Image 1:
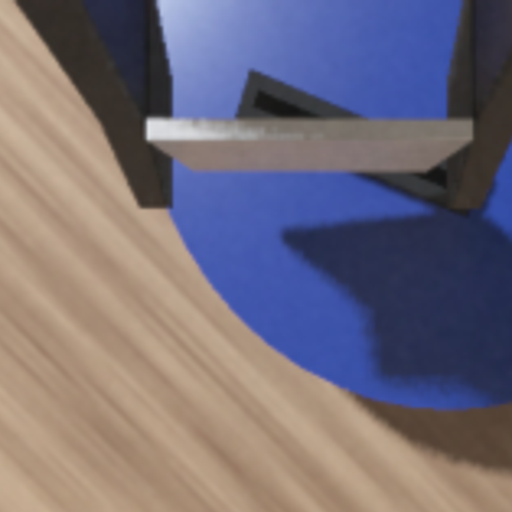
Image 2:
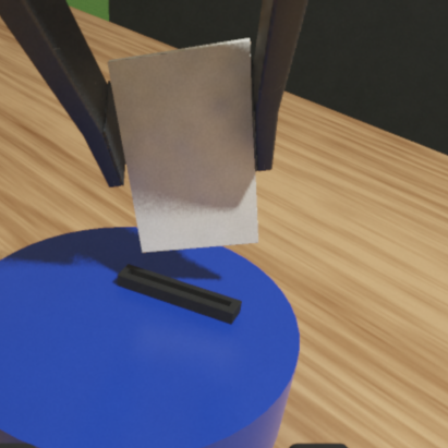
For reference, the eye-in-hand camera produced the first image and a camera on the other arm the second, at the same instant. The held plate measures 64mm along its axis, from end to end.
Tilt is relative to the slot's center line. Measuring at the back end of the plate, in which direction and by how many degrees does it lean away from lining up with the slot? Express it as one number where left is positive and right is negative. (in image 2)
+10°

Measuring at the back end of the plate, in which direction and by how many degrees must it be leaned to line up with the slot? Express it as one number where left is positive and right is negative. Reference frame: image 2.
-10°

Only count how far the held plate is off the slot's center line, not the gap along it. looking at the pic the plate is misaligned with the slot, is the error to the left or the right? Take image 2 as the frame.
to the right

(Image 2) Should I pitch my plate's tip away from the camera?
Yes.

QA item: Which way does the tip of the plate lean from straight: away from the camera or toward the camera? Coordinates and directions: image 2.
The tip leans 4° toward the camera.

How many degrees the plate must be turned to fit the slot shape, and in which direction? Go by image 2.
21° clockwise

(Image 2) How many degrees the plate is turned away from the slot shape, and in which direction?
21° counterclockwise

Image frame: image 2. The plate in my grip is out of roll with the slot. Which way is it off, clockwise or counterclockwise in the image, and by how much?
Counterclockwise, by 21°.

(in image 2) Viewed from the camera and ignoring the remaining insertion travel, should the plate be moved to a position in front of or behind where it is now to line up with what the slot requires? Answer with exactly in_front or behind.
in_front
